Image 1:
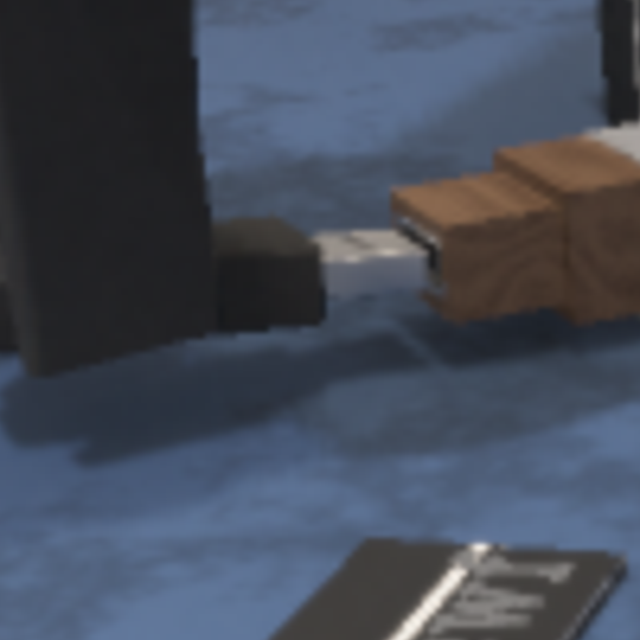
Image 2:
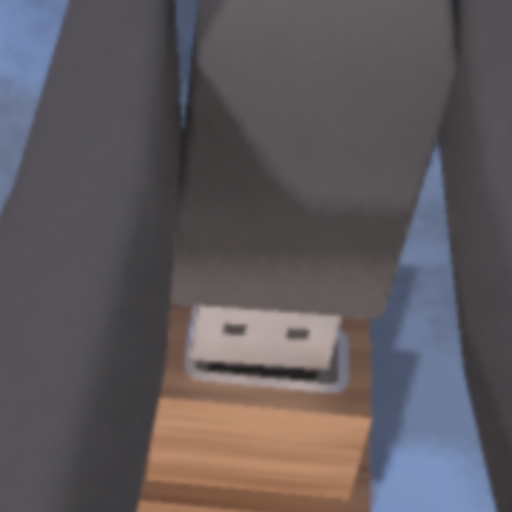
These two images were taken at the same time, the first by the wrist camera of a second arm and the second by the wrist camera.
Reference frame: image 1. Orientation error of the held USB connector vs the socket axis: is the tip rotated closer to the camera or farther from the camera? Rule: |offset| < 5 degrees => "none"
none
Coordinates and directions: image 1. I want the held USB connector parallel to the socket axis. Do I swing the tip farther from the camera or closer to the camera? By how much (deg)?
2 degrees closer
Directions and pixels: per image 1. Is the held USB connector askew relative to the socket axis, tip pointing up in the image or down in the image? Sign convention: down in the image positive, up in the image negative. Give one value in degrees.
5
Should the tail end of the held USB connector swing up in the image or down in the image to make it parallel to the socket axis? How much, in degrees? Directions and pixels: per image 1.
5 degrees down
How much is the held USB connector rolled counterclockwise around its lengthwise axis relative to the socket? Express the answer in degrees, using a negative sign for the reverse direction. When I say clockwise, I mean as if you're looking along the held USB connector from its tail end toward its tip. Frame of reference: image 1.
2
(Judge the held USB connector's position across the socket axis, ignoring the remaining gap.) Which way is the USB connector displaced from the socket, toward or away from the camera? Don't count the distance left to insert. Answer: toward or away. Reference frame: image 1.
toward
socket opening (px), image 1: x=420, y=255
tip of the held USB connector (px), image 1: x=409, y=259
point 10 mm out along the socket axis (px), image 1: x=332, y=271
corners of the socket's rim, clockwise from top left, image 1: x=400, y=220, x=437, y=246, x=442, y=291, x=404, y=264
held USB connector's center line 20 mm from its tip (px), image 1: x=229, y=275
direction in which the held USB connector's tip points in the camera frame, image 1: [0.95, -0.14, 0.29]
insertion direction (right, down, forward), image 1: [0.94, -0.22, 0.24]
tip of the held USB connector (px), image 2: x=259, y=341
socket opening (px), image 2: x=267, y=353
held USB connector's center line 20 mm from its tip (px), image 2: x=287, y=211
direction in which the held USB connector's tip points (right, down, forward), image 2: [-0.12, 0.72, 0.69]
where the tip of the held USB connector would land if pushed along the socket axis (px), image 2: x=257, y=352
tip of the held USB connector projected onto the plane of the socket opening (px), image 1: x=423, y=256
